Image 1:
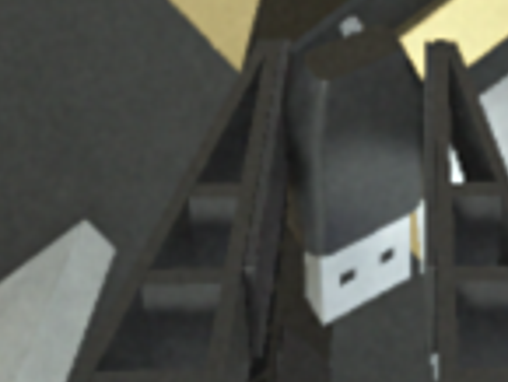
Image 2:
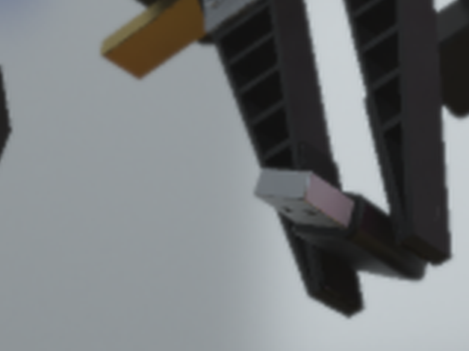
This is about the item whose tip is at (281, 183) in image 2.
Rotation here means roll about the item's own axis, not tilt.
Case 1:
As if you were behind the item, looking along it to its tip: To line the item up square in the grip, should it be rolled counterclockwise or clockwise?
Clockwise

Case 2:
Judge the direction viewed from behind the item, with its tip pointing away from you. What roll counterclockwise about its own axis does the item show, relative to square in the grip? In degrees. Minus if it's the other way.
+31.9

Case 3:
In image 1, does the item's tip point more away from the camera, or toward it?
Away

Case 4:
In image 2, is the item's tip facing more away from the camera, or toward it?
Toward
